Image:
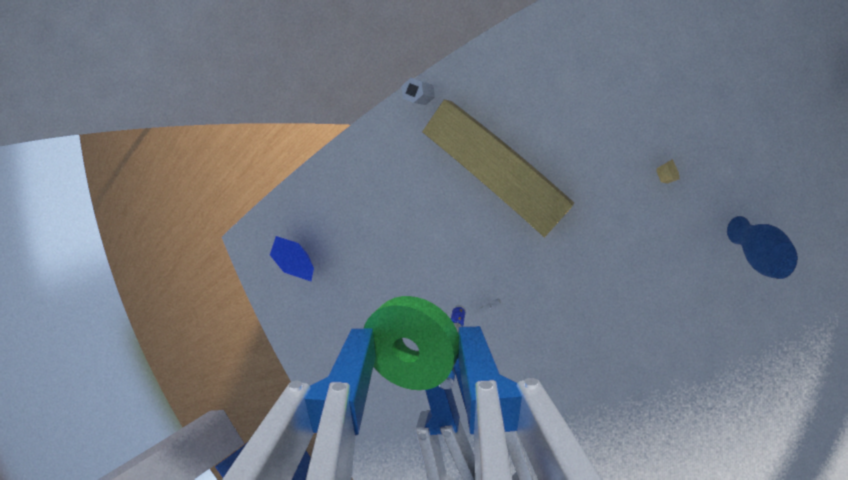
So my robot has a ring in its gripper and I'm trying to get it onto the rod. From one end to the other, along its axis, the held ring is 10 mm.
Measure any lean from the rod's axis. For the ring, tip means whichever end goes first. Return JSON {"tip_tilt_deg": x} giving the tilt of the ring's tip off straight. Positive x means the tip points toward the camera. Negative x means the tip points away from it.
{"tip_tilt_deg": 3}
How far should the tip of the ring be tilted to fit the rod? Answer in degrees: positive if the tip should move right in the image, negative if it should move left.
-11°
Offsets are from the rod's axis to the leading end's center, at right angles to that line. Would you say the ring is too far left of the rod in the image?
Yes
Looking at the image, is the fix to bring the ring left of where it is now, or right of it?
The fix is to bring it right.
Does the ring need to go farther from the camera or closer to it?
Farther from the camera, by 27.3 mm.
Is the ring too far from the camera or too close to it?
Too close to the camera, by 27.3 mm.
